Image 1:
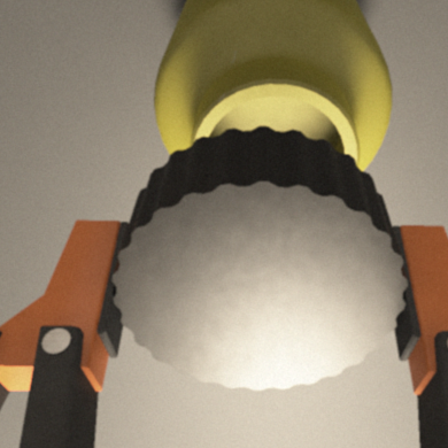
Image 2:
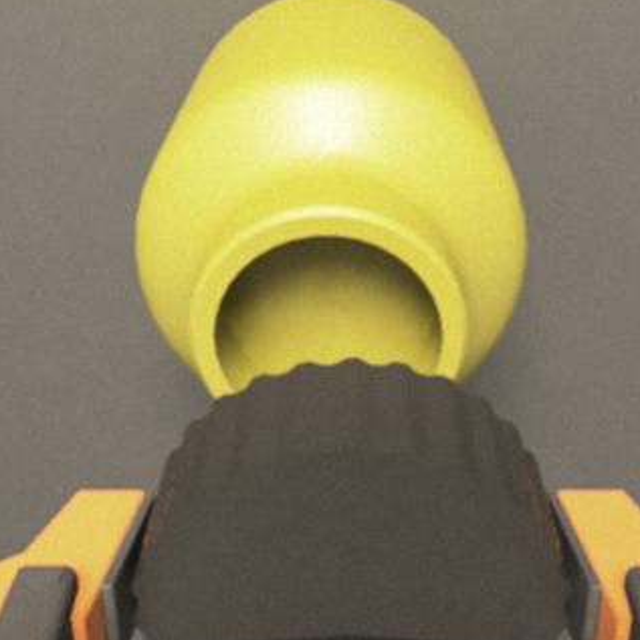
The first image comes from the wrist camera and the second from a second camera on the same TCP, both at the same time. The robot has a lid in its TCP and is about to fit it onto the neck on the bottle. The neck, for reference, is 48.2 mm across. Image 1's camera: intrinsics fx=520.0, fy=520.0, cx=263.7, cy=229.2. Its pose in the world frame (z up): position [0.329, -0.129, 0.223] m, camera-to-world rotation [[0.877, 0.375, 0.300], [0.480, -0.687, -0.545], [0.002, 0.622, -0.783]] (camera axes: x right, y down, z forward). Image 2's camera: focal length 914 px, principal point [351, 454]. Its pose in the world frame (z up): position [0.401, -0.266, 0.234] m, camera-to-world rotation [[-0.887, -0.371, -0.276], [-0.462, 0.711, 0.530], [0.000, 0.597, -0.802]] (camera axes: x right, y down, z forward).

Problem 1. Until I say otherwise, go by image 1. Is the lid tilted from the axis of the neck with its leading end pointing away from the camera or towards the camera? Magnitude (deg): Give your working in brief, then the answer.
If it were straight, the lid would be seen about 40° from end-on
It's seen about 40° from end-on
Its back end leans 40 - 40 = 0°
Answer: 0°
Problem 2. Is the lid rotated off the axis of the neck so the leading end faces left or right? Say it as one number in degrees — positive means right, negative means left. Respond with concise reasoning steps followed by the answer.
Leading end at [260, 240]
10 mm back along its center line: [260, 273]
If it were straight, that would be at [260, 273]
The difference has a component of 0.0 px right
At about 5.06 px/mm, that's 0.0 / 5.06 = 0.0 mm
Its back end leans asin(0.0 / 10) = 0° that way
Answer: 0
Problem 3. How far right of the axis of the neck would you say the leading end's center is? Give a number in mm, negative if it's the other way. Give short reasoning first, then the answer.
Leading end at [260, 240], neck at [274, 162]
Gap along the axis ≈ 41.1 mm
Pushed straight on, it lands at [260, 145]
Its miss has a component of 13.4 px left
Scale that way ≈ 3.6 px/mm
Offset = 13.4 / 3.6 = 3.7 mm
Answer: -3.7
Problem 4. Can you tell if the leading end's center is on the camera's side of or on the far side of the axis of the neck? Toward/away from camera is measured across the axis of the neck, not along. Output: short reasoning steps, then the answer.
Image 1: leading end at [260, 240], neck at [274, 162]
Image 2: leading end at [351, 524], neck at [328, 343]
Let g be the gap along the axis, d the offset away from image 1's camera, and s the offset to the right in image 1
s ≈ -3.7 mm
In image 1 it looks 16.4 mm out along the axis: 0.52 g + 0.86 d + 0.02 s = 16.4
In image 2 it looks 25.0 mm out along the axis: 0.5 g - 0.86 d + 0.08 s = 25.0
Solving: g = 41.0 mm, d = -5.6 mm
Answer: Camera's side
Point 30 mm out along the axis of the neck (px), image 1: [276, 228]
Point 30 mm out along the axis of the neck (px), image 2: [324, 446]
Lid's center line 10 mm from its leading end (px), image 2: [351, 574]
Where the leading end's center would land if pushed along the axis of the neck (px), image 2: [351, 370]
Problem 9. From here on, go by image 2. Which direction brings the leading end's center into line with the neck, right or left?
Left
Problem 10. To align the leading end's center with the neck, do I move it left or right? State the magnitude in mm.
4.1 mm left
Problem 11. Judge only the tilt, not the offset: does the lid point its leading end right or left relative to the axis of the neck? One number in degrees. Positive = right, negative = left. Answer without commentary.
0
